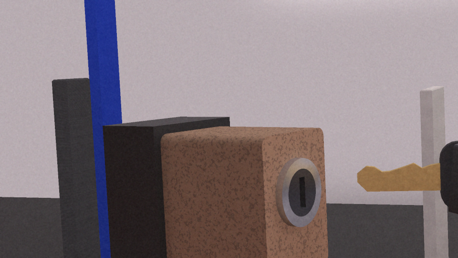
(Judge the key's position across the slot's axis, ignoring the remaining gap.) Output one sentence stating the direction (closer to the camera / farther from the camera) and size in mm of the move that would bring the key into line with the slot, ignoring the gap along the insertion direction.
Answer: Move it 19 mm closer to the camera.
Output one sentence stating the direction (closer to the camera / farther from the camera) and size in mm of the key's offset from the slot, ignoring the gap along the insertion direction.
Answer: The key is 19 mm farther from the camera.
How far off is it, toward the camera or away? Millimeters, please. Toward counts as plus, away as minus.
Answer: -19 mm
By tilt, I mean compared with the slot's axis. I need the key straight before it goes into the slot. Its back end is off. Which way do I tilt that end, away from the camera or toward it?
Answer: Toward the camera.
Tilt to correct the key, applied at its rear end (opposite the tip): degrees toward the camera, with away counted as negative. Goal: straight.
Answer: 29°
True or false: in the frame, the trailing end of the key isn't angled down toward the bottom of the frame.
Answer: True
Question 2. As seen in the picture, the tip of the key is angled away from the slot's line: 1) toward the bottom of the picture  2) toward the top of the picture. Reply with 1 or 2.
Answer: 1
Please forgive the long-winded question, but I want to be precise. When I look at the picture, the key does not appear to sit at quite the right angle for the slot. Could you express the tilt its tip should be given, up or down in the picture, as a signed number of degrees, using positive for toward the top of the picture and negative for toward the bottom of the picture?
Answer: +5°
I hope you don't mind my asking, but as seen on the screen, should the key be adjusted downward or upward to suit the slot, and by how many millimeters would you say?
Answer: Downward, 6 mm
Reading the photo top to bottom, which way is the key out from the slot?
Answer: Toward the top
